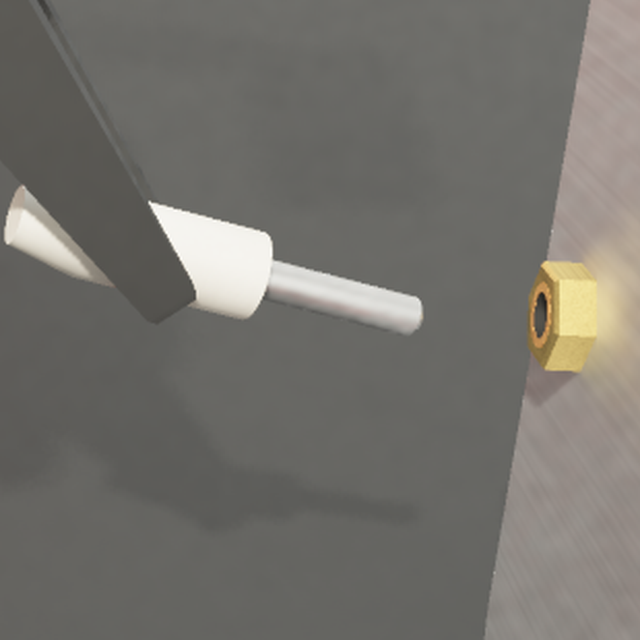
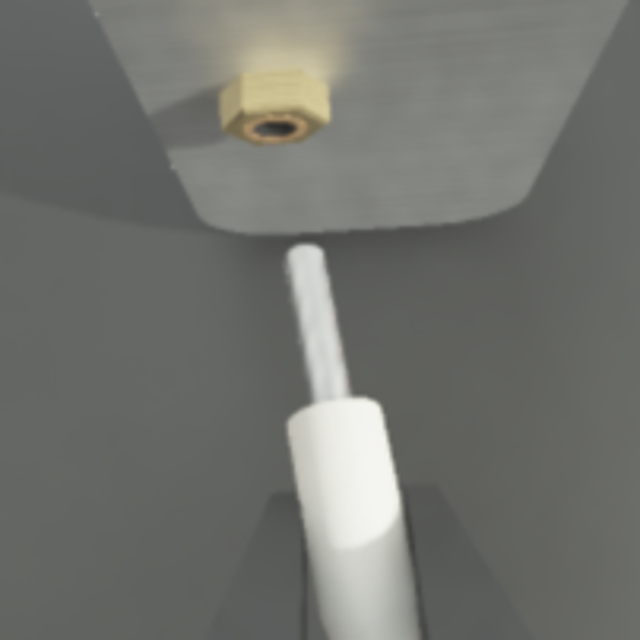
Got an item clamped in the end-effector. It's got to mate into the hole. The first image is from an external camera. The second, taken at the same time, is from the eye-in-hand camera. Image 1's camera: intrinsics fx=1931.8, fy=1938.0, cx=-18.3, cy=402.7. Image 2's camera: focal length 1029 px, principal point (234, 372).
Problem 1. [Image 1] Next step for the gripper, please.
Tilt the item's rear end 11 degrees down in the image and 12 degrees away from the camera, pivoting on its tip. Move the item 0.09 cm up in the image and 0.20 cm away from the camera. Then push it straight in.
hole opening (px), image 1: (540, 315)
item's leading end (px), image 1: (416, 318)
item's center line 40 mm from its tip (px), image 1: (42, 221)
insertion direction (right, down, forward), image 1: [1.00, 0.05, 0.01]
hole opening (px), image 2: (275, 128)
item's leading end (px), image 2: (302, 252)
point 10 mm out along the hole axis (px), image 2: (279, 223)
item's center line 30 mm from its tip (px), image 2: (357, 542)
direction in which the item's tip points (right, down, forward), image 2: [-0.14, -0.91, 0.40]
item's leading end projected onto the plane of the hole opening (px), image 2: (296, 127)
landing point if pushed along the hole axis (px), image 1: (546, 324)
